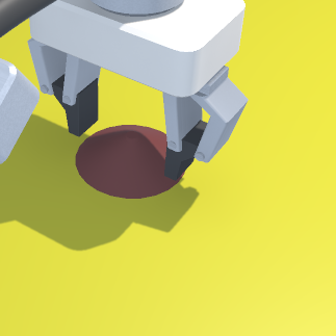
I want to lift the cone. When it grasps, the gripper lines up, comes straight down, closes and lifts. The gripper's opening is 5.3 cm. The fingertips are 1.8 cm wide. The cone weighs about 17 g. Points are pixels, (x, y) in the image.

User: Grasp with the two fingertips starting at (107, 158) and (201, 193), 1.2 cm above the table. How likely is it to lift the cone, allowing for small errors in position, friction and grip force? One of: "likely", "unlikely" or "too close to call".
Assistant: unlikely
